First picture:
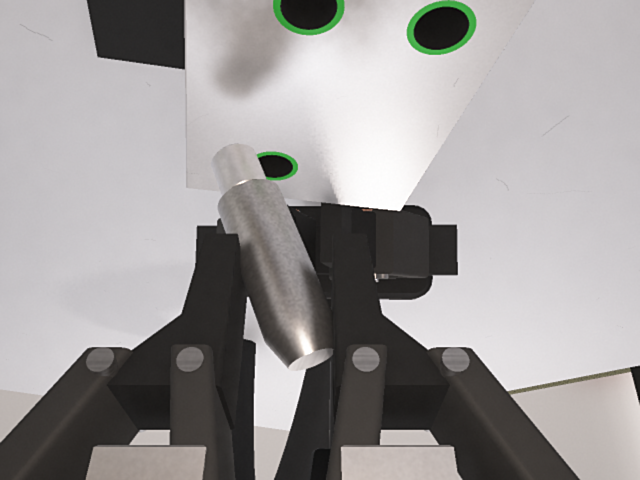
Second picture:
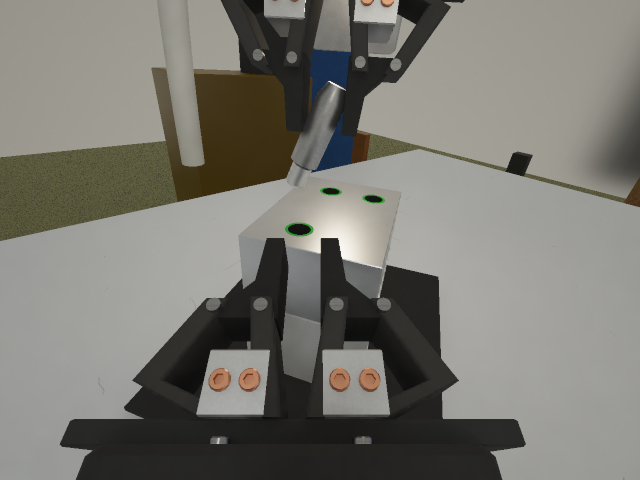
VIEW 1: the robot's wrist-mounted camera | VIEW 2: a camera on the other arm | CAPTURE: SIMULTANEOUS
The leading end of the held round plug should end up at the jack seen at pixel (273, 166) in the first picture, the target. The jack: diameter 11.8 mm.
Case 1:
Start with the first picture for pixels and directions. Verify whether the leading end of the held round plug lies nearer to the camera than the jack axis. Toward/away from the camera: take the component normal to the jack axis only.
Yes
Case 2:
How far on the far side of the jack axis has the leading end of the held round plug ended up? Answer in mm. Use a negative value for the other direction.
-23.8
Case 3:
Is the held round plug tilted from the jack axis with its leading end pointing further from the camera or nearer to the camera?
Further
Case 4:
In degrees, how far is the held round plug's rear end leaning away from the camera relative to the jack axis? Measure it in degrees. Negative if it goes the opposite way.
-4
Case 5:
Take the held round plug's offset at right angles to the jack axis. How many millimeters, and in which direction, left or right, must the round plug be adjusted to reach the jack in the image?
11.1 mm, right
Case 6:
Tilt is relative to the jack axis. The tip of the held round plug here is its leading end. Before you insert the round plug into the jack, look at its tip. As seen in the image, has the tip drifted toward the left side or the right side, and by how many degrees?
The left side, 21 degrees
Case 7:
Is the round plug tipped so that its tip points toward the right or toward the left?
Its tip points toward the left.
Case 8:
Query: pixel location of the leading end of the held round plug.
(231, 154)
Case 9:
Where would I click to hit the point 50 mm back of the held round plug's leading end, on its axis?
(303, 339)
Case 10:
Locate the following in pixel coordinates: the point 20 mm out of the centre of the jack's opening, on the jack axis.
(270, 226)
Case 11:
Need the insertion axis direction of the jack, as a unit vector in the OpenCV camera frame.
[0.00, -0.88, 0.47]
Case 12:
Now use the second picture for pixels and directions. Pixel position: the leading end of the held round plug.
(294, 184)
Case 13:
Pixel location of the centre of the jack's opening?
(299, 229)
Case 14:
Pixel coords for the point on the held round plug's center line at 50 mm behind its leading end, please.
(333, 95)
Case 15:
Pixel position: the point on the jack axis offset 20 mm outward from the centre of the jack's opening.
(300, 192)
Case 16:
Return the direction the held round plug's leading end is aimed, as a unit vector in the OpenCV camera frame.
[-0.42, 0.76, 0.49]
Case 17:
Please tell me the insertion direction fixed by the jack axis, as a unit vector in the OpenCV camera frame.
[-0.06, 0.86, 0.51]
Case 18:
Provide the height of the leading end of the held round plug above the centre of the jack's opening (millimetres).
14.1 mm
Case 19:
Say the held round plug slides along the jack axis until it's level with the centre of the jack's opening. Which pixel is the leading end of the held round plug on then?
(293, 207)
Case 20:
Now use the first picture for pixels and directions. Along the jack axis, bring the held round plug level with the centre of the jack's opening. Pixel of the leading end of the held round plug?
(235, 109)
